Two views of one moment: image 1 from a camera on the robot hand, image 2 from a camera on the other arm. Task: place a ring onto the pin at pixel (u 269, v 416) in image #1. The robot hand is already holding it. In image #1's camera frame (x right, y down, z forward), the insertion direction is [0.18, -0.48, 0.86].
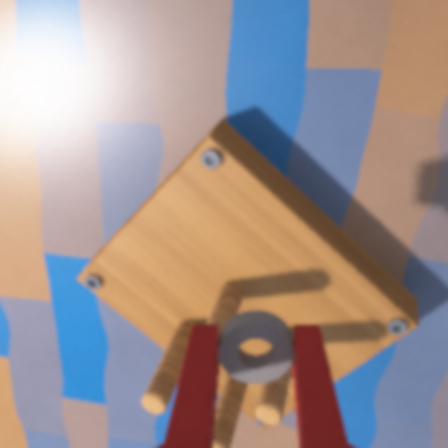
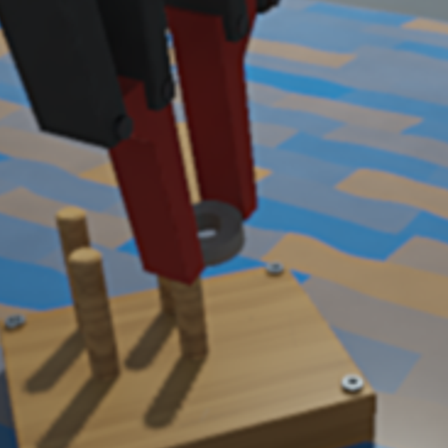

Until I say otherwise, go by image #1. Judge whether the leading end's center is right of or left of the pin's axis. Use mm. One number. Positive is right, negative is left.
-9.0

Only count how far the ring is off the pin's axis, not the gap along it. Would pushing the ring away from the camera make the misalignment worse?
No

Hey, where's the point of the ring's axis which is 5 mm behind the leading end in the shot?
(256, 351)

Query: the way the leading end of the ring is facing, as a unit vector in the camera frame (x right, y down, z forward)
[0.00, -0.44, 0.90]

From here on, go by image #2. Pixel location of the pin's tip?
(84, 254)

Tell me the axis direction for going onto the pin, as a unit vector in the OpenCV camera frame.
[-0.01, 0.83, 0.56]

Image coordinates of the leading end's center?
(206, 243)

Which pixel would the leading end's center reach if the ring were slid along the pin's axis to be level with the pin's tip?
(211, 284)

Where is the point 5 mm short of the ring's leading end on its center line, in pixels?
(204, 227)

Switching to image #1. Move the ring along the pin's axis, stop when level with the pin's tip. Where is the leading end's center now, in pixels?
(263, 313)

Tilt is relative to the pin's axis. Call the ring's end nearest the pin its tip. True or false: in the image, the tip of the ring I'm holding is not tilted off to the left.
False

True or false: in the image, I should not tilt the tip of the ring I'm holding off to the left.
True

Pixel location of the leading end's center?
(256, 340)

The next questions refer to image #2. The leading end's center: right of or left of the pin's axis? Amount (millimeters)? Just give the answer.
31.9 mm right

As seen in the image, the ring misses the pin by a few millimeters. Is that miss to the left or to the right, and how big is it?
To the right, 31.9 mm
